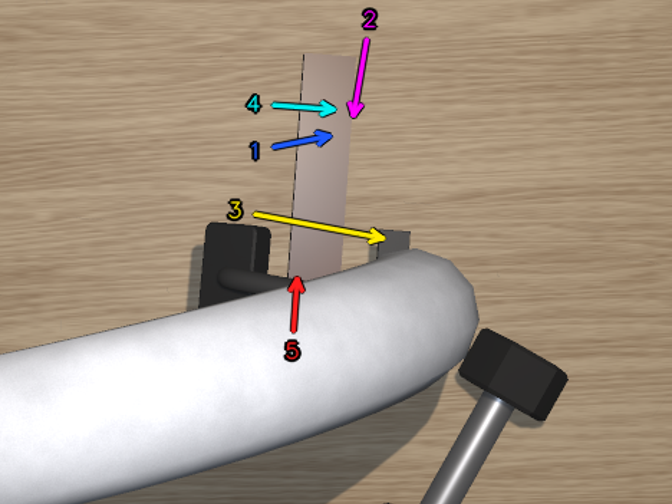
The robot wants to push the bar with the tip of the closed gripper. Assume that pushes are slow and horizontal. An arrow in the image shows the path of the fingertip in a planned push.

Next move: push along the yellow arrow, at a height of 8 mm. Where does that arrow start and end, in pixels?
From [255, 214] to [382, 238]

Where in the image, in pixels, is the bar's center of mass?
[320, 182]

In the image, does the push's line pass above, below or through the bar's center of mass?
Below it

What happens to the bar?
It slides, and turns counterclockwise by about 40° (seen from above).
